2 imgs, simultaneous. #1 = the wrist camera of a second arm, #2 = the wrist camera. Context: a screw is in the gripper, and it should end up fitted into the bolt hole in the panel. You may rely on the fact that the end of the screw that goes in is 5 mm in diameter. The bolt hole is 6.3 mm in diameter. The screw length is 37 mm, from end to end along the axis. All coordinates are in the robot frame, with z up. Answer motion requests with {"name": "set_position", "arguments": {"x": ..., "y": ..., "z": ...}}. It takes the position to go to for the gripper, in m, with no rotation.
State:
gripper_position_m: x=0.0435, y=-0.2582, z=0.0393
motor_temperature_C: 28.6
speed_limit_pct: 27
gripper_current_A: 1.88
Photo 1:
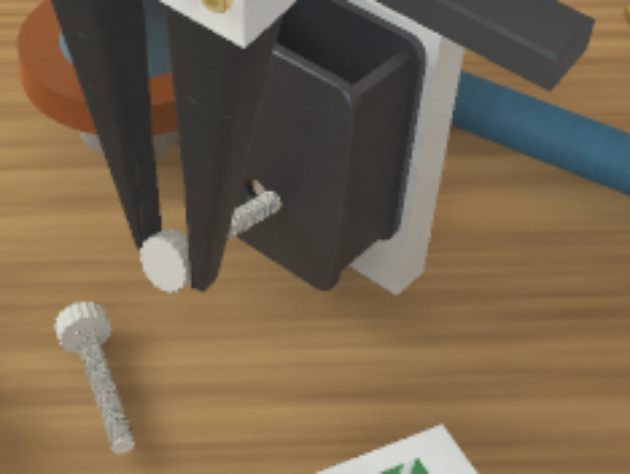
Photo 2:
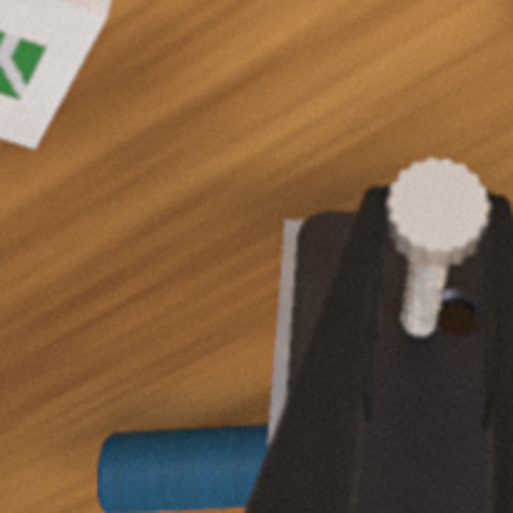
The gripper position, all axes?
x=0.0435, y=-0.2582, z=0.0393

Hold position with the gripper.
{"name": "set_position", "arguments": {"x": 0.0435, "y": -0.2582, "z": 0.0393}}
